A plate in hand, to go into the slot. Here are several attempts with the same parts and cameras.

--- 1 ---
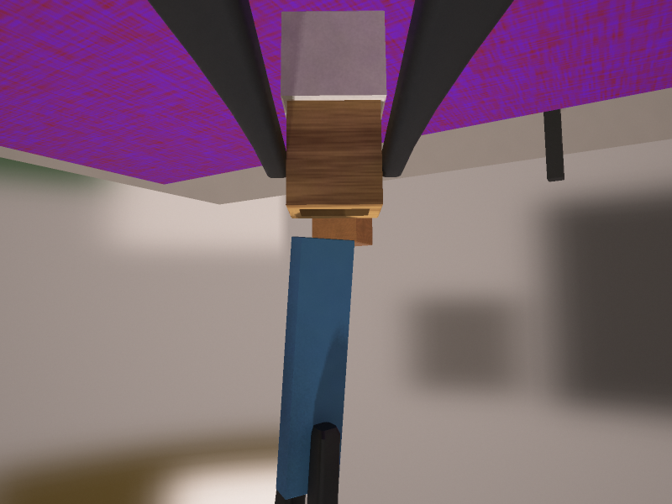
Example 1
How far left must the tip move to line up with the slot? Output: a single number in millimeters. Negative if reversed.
-3
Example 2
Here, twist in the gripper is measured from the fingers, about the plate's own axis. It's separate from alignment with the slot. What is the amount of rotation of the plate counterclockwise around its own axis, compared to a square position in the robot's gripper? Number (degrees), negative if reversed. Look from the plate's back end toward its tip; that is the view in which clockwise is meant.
9.5
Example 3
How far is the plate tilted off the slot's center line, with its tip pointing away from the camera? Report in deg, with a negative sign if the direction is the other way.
-10.3
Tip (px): (323, 238)
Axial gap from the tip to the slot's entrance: 7 mm

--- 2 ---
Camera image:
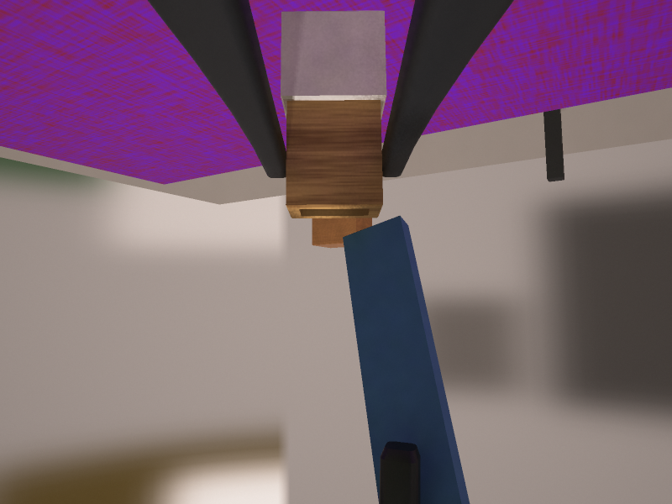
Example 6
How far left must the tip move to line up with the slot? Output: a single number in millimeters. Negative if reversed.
11
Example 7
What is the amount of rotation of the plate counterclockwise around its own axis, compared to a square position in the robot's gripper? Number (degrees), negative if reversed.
7.2
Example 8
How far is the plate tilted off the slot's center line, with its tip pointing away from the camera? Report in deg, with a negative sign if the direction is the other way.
20.2
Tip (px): (375, 230)
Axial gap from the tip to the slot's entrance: 5 mm

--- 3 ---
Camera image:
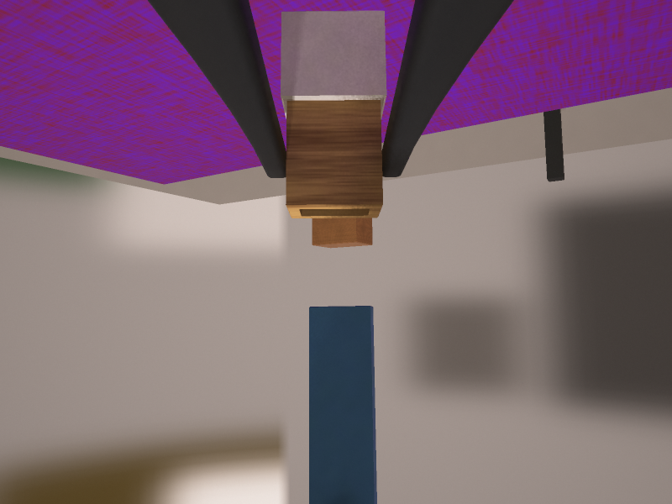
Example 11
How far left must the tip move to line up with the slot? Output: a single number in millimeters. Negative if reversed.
2
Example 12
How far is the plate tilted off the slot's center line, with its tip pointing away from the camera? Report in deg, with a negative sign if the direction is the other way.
0.0
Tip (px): (341, 306)
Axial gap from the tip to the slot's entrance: 26 mm

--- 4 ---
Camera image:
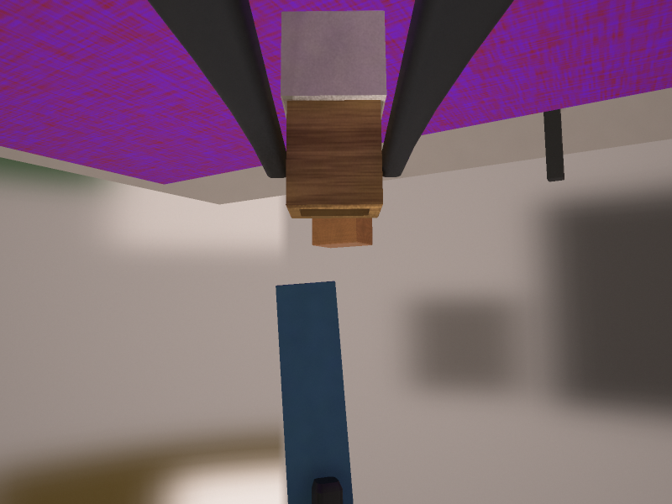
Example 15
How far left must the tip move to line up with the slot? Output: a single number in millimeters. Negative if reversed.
-8
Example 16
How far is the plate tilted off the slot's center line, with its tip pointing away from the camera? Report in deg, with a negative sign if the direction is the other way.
2.1
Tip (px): (305, 284)
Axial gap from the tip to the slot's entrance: 19 mm

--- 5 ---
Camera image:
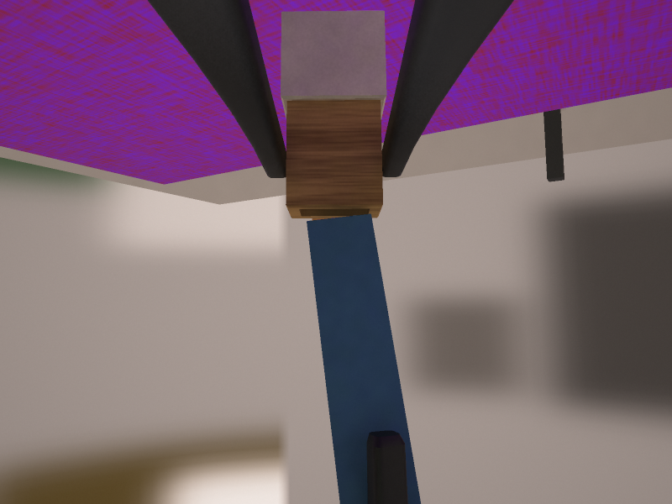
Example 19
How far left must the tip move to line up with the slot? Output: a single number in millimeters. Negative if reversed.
1
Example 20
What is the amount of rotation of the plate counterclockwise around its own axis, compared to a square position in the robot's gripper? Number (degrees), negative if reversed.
17.5
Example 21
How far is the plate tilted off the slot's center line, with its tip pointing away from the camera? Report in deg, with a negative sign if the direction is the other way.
11.2
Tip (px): (338, 221)
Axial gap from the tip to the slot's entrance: 3 mm

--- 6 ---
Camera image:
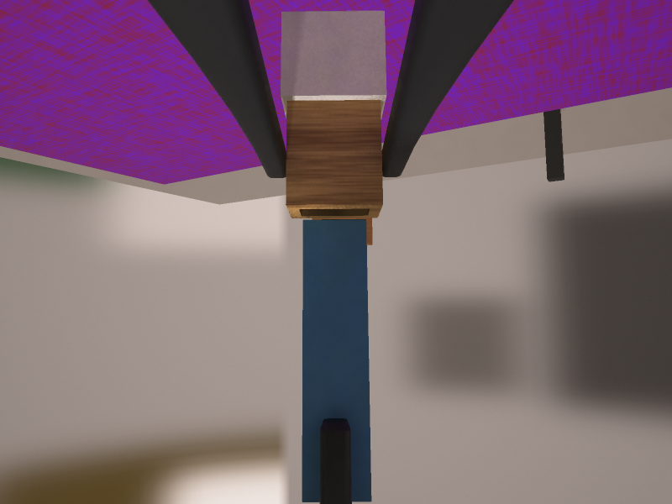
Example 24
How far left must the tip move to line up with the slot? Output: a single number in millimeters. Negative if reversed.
0
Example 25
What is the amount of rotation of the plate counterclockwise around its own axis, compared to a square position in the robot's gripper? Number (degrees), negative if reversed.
0.0
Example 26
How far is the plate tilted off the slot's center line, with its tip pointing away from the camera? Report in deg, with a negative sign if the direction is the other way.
0.0
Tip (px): (334, 221)
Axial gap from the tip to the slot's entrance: 3 mm
